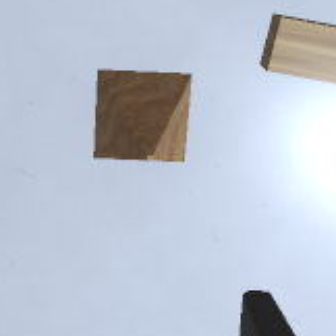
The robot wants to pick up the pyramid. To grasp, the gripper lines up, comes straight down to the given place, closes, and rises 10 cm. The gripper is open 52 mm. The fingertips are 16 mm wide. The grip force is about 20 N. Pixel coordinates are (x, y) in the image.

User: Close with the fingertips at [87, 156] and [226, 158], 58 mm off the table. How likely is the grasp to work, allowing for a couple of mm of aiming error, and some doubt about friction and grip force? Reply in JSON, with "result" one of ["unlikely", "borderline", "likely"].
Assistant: {"result": "unlikely"}
